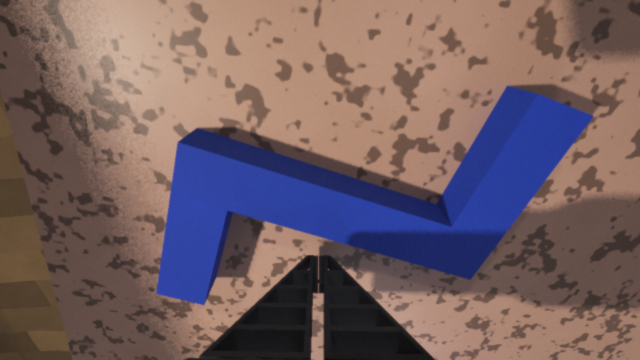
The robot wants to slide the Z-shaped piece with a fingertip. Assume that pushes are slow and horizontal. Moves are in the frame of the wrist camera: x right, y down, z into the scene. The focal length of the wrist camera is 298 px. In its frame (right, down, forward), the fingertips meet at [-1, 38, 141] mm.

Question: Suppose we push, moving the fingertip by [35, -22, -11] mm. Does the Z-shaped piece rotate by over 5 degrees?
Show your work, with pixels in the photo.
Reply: The push goes from [318, 260] to [400, 216].
In the photo, it goes mostly right.
The center of mass is at [339, 207].
The push's line passes below the center of mass.
Pushing right, below the center of mass, turns it counterclockwise.
Answer: Yes

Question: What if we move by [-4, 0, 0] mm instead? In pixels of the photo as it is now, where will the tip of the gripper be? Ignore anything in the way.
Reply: [310, 260]

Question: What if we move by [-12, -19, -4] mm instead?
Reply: [292, 221]

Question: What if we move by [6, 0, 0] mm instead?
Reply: [331, 260]

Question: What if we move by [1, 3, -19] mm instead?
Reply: [321, 281]

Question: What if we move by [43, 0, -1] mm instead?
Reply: [411, 261]
